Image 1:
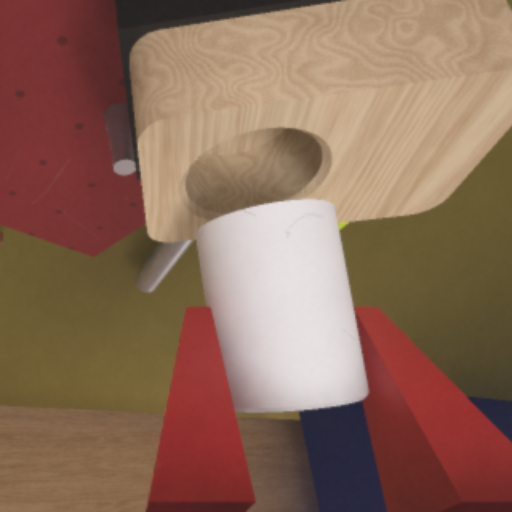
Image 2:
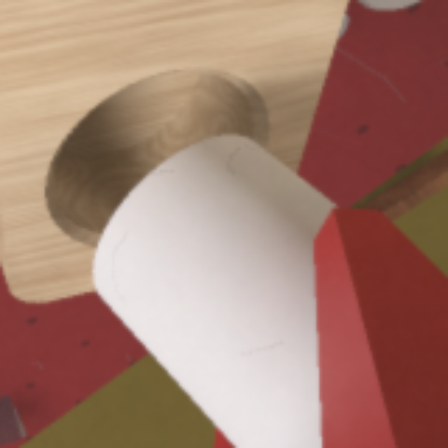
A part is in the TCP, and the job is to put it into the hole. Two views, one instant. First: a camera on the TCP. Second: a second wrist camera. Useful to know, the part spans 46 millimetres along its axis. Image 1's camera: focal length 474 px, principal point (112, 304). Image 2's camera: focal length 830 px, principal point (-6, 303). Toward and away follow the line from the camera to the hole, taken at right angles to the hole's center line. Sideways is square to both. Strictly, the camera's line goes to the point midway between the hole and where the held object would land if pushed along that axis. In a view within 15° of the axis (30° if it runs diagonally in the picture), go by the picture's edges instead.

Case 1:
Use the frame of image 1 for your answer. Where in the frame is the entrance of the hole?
(253, 181)
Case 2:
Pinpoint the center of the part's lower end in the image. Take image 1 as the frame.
(262, 223)
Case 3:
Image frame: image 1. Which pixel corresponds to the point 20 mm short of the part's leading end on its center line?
(274, 299)
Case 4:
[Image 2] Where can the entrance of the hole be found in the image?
(157, 168)
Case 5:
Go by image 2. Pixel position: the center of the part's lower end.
(181, 227)
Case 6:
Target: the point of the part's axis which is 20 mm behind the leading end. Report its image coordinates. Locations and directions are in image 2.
(266, 306)
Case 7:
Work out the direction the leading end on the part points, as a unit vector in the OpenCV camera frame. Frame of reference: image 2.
[-0.49, -0.64, 0.58]
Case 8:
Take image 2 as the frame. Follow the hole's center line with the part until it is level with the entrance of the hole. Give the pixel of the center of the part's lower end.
(151, 170)
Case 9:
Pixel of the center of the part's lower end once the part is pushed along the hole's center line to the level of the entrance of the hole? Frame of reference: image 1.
(252, 179)
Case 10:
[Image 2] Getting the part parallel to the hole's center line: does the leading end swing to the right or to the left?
Right
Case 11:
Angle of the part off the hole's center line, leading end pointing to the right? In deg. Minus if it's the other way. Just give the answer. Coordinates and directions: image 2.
-15
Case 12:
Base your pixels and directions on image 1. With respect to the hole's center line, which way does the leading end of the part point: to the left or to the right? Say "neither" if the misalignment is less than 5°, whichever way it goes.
neither
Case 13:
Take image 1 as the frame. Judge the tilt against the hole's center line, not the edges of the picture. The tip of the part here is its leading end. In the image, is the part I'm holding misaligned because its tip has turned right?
Yes
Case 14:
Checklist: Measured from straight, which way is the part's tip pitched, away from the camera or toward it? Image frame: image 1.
The tip is pitched 16° toward the camera.
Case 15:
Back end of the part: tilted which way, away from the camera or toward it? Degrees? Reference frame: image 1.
Away from the camera, 16°
